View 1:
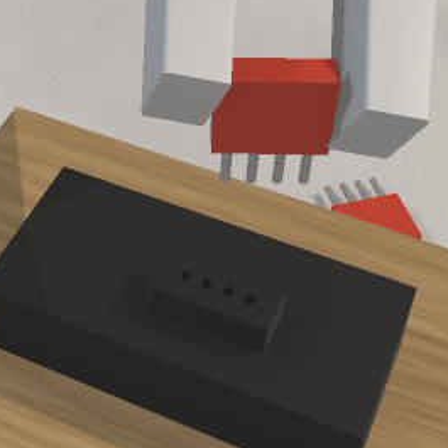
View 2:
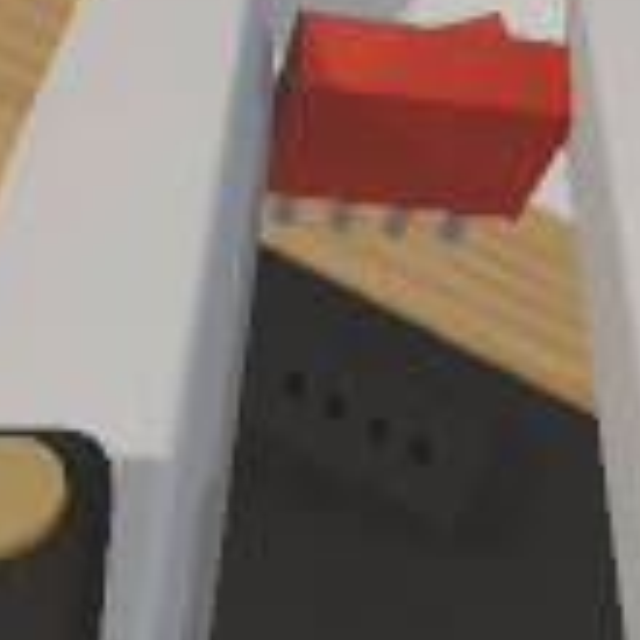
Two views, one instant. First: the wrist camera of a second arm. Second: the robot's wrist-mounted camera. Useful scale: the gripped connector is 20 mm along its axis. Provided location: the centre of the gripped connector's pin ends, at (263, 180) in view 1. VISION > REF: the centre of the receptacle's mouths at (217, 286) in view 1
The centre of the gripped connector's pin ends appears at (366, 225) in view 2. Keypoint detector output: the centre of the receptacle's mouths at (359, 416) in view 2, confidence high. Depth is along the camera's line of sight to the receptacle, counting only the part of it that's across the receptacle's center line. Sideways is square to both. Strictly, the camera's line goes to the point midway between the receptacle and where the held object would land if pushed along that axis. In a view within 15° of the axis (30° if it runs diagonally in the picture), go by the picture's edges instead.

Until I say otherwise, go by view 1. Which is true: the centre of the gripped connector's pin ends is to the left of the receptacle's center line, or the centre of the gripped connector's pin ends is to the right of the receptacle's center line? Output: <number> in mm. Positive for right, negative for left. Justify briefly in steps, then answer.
Tip at (263, 180), receptacle at (217, 286)
Gap along the axis ≈ 26.1 mm
Pushed straight in, it lands at (248, 300)
Its miss has a component of 32.7 px right
Scale that way ≈ 6.66 px/mm
Offset = 32.7 / 6.66 = 4.9 mm
Final answer: 4.9
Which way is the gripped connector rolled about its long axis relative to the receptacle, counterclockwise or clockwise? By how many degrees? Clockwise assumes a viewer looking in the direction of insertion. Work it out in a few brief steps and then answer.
Across its tip, its midline runs from (220, 179) to (307, 180)
Matched to the receptacle, that would run from (223, 166) to (305, 193)
So it's rolled about 24° counterclockwise
Final answer: Counterclockwise, 24°
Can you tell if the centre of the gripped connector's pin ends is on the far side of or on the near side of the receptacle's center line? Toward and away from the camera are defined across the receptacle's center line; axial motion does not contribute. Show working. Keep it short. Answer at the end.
View 1: tip at (263, 180), receptacle at (217, 286)
View 2: tip at (366, 225), receptacle at (359, 416)
Let g be the gap along the axis, d the offset away from view 1's camera, and s the offset to the right in view 1
s ≈ 4.9 mm
In view 1 it looks 14.8 mm out along the axis: 0.63 g + 0.78 d - 0.02 s = 14.8
In view 2 it looks 10.1 mm out along the axis: 0.38 g - 0.87 d - 0.3 s = 10.1
Solving: g = 26.0 mm, d = -1.9 mm
Final answer: Near side
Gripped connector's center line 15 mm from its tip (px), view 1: (274, 96)
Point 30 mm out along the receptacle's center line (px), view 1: (230, 145)
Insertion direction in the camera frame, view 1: [0.01, 0.73, 0.68]
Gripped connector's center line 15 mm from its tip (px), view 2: (420, 104)
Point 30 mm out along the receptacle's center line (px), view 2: (455, 243)
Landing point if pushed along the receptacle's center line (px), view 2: (298, 378)
